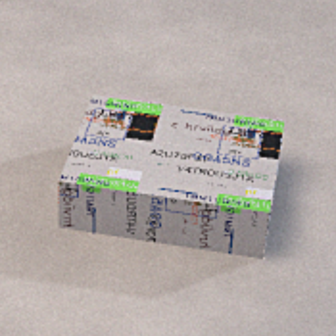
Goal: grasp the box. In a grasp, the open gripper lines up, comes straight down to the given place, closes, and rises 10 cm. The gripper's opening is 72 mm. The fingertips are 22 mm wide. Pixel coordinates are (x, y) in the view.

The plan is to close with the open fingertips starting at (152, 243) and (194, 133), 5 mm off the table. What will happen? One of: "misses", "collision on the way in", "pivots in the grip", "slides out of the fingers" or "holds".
holds
